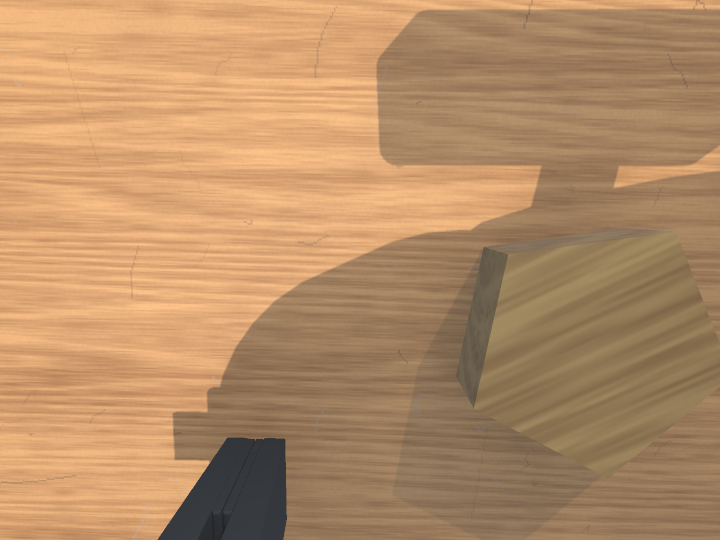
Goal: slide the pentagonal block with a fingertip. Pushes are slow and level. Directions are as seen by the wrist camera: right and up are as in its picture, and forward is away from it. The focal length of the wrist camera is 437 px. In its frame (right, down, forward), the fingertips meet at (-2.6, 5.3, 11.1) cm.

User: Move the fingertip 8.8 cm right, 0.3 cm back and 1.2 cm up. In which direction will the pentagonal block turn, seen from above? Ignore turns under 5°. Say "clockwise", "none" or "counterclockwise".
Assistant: counterclockwise

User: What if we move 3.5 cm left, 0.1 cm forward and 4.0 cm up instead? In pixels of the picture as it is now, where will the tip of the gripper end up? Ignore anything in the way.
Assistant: (121, 321)
